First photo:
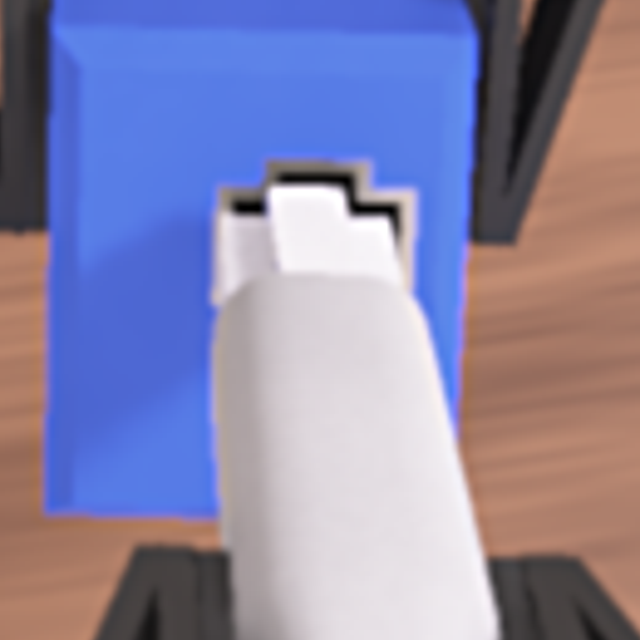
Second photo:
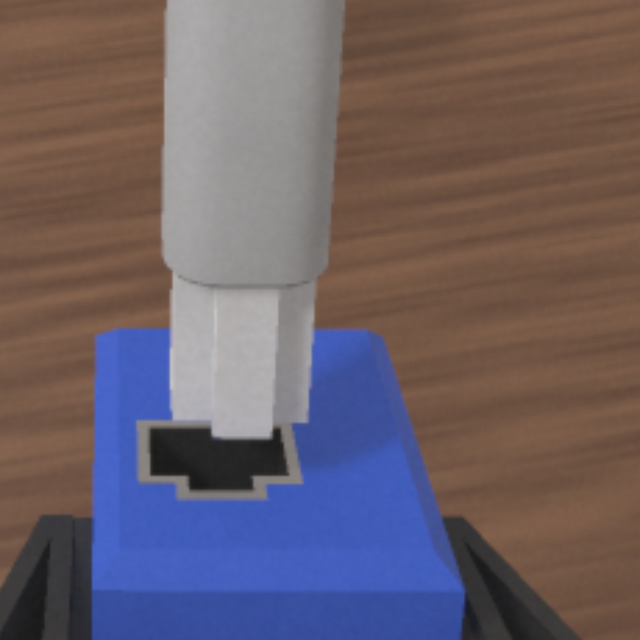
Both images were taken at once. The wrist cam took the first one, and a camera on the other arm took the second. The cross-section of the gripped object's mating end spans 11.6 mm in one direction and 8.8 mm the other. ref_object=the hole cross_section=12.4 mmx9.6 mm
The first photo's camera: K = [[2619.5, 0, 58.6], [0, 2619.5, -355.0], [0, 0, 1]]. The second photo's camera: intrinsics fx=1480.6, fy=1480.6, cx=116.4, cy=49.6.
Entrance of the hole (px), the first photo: (314, 247)
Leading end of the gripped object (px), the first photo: (302, 259)
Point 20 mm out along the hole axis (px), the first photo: (335, 383)
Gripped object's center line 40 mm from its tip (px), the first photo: (351, 583)
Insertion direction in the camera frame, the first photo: [0.02, -0.22, 0.98]
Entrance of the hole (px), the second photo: (217, 451)
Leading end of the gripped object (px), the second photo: (236, 402)
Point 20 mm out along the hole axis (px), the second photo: (224, 256)
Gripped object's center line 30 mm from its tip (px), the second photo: (250, 87)
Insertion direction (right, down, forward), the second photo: [-0.01, 0.94, 0.35]
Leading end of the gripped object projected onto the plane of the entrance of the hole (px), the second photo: (234, 466)
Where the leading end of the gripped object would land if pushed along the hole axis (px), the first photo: (296, 217)

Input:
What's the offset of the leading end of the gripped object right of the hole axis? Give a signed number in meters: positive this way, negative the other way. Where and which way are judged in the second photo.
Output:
+0.0016

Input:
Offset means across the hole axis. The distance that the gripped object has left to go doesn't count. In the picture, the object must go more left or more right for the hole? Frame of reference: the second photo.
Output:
More left

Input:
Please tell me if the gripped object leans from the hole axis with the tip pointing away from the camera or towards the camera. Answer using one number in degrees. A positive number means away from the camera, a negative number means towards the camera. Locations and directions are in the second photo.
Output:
0.0

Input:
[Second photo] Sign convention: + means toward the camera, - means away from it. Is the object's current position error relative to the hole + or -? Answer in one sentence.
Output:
The error is +.

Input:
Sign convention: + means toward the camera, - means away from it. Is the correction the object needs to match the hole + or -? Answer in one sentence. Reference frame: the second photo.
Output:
The correction is -.

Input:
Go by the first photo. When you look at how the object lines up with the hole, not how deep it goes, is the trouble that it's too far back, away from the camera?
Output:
No
